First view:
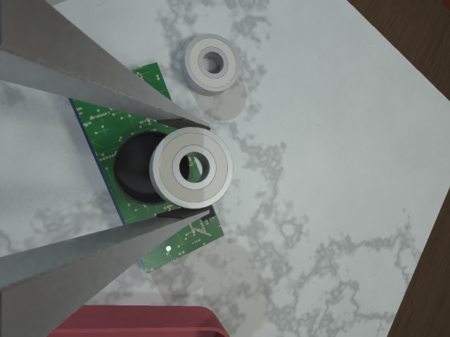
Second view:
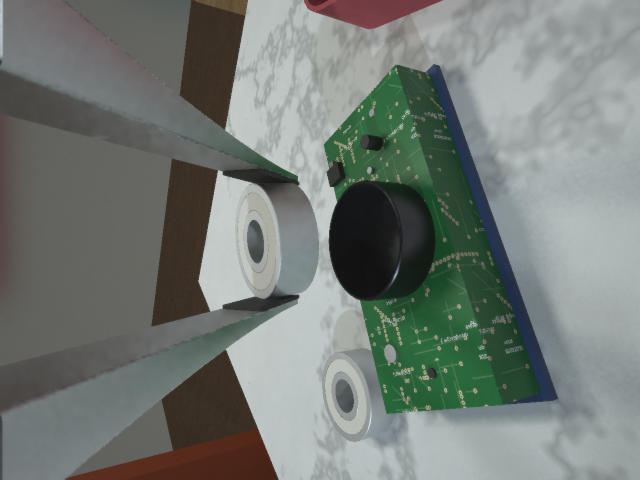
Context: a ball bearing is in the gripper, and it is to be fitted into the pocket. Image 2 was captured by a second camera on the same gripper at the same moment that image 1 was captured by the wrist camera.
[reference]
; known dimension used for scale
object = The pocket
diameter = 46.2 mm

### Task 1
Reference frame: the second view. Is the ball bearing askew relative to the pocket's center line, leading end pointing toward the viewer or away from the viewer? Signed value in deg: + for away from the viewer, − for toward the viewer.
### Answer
-1
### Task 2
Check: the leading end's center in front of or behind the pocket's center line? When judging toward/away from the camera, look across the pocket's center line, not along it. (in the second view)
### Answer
behind
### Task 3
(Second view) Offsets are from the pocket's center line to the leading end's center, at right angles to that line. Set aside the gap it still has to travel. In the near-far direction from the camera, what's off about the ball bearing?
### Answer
It's too far from the camera.
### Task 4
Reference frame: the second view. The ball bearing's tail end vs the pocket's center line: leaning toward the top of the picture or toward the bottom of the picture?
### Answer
down
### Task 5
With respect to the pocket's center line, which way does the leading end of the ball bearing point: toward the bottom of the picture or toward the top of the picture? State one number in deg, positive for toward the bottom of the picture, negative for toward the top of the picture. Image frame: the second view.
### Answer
-5
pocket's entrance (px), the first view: [153, 168]
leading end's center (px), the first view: [188, 169]
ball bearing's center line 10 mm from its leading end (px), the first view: [192, 168]
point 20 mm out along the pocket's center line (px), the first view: [156, 167]
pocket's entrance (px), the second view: [360, 240]
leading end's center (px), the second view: [290, 238]
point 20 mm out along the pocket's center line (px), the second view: [318, 241]
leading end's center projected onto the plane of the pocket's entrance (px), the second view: [335, 238]
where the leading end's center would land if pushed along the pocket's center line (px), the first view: [181, 169]
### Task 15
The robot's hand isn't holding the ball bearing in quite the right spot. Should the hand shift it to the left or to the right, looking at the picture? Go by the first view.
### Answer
It should shift it to the left.
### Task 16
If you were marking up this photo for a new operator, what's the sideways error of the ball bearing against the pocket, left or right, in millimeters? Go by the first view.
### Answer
Right, 18.5 mm
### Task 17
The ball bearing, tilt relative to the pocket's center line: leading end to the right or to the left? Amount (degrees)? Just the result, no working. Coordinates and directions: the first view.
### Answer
1° left
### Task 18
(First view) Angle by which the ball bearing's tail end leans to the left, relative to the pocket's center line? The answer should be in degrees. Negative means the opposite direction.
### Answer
-1
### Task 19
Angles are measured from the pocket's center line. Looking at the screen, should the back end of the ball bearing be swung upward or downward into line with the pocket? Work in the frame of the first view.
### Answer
downward
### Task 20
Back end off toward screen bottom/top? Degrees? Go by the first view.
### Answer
Toward screen top, 5°
